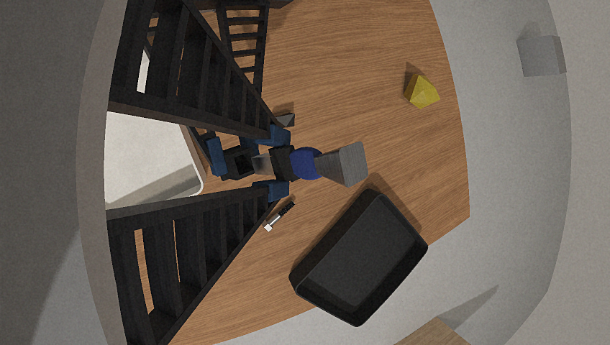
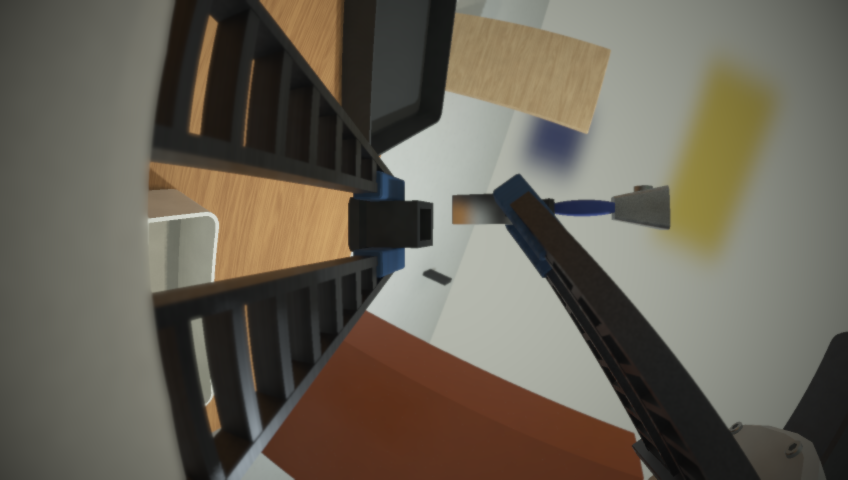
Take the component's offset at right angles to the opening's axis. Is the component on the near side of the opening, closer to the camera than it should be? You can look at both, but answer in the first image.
No
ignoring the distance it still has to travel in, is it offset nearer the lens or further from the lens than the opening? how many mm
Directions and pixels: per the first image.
further from the lens, 4 mm
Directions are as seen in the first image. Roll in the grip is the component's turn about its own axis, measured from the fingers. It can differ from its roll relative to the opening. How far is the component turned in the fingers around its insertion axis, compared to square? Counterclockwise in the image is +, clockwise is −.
19°
